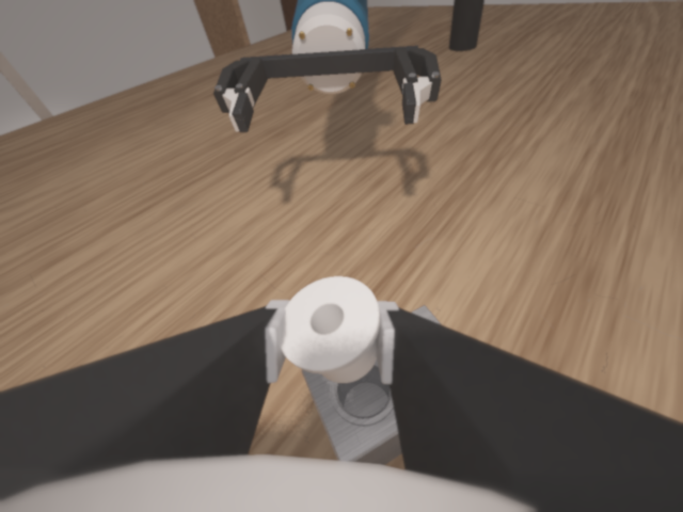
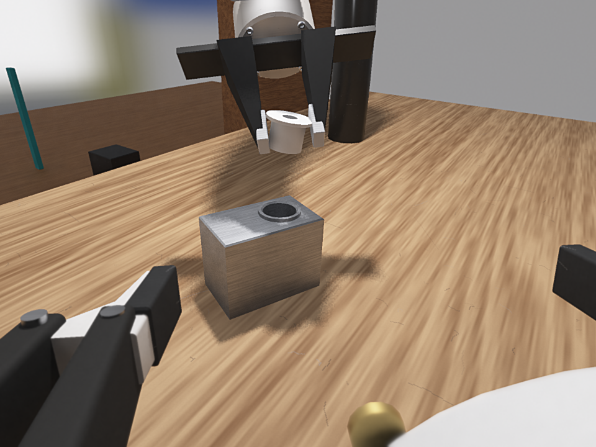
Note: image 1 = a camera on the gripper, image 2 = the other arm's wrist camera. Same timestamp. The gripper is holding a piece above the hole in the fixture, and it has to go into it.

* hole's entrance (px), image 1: (363, 387)
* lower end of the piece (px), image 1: (345, 349)
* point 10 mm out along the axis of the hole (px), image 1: (361, 378)
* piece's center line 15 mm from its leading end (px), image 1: (331, 326)
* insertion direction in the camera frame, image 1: [0.12, 0.67, 0.74]
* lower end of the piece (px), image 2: (284, 147)
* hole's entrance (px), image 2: (279, 208)
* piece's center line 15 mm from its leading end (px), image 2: (288, 124)
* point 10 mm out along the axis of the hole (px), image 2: (279, 195)
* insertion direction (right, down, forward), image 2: [-0.03, 0.88, 0.48]
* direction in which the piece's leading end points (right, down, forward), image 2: [-0.19, 0.87, 0.46]
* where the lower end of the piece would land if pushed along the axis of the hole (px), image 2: (283, 207)
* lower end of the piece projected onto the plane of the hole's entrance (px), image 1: (356, 392)
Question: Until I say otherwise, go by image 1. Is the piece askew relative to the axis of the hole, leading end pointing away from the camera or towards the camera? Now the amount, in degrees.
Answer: towards, 2°
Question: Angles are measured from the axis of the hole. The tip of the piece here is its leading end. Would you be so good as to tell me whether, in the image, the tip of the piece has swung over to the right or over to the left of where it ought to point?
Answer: It has swung 9° over to the right.
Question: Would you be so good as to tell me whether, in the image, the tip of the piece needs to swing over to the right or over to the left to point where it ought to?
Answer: It needs to swing 9° over to the left.
